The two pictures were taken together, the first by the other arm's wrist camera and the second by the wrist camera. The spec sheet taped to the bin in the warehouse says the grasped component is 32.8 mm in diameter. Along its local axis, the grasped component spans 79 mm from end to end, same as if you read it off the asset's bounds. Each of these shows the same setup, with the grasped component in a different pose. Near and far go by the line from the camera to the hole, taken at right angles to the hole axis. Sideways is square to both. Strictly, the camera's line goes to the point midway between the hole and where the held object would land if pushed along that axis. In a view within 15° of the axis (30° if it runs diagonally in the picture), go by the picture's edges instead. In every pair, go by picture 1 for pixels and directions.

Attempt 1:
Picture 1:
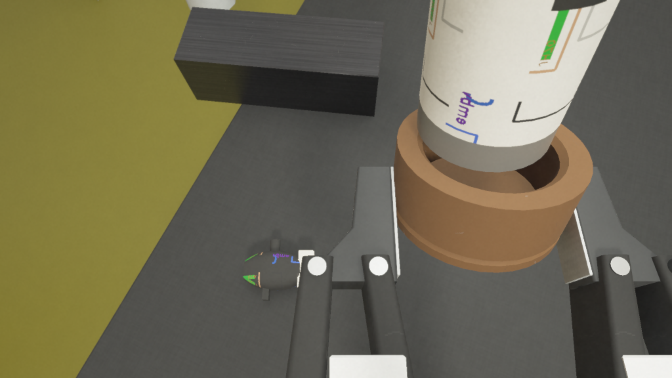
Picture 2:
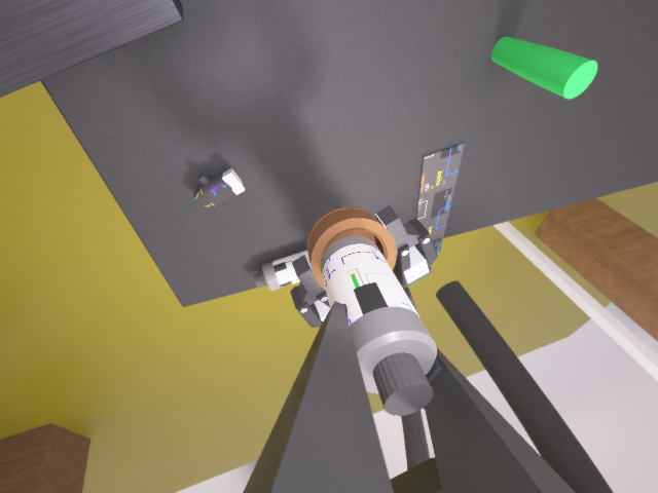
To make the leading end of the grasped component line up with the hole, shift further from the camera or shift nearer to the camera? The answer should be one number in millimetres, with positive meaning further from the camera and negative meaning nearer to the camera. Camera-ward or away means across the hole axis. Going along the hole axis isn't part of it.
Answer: -1.3
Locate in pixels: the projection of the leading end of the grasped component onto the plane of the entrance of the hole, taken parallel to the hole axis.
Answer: (478, 138)
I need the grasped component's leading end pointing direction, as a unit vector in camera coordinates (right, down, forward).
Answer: [0.06, 0.64, 0.77]

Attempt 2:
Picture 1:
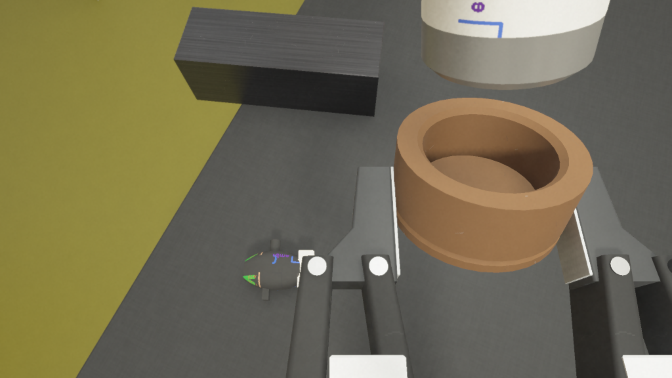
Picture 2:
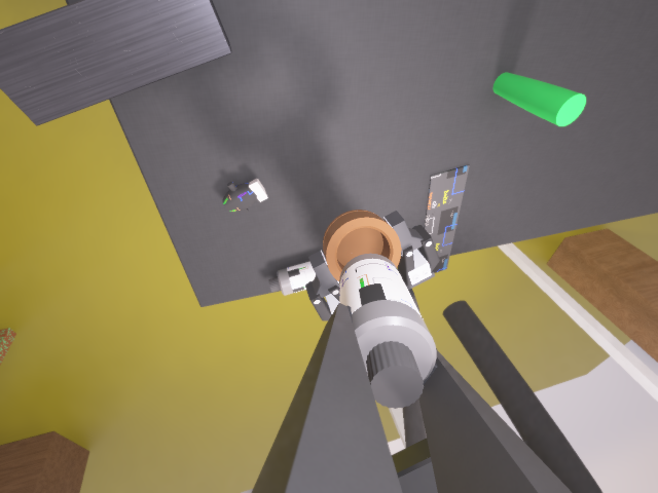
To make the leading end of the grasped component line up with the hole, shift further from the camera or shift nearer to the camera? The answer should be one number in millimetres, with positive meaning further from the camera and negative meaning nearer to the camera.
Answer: 5.6
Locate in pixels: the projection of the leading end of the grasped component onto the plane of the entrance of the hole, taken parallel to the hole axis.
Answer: (474, 153)
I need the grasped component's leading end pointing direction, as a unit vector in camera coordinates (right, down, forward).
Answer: [0.12, 0.79, 0.61]

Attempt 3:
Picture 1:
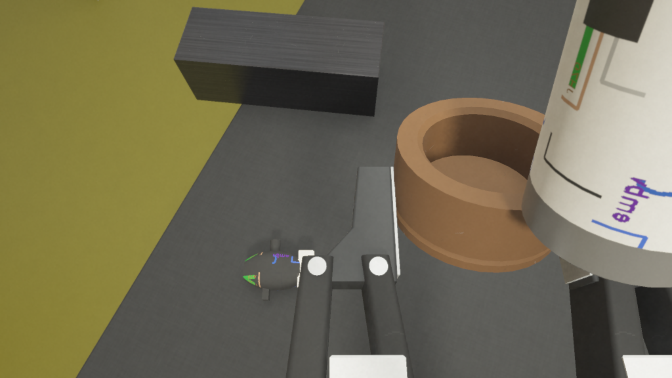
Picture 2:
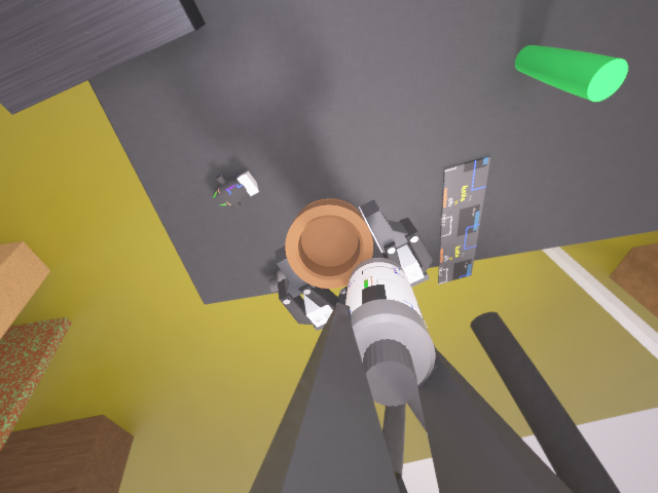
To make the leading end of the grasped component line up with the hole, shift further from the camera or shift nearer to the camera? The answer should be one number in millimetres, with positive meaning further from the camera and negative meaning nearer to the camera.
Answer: 17.6
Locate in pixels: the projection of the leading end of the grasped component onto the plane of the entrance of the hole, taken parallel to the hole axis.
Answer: (604, 233)
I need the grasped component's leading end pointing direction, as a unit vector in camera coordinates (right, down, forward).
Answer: [0.06, 0.79, 0.61]
